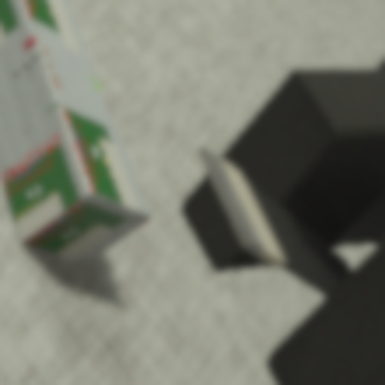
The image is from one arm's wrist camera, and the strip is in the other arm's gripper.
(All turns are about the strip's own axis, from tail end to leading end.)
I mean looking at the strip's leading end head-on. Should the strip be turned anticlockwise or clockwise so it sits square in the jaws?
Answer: Anticlockwise

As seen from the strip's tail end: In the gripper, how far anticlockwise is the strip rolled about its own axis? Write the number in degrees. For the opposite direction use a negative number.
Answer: 4

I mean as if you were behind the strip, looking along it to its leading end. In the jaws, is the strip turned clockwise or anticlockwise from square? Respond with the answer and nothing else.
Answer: Anticlockwise
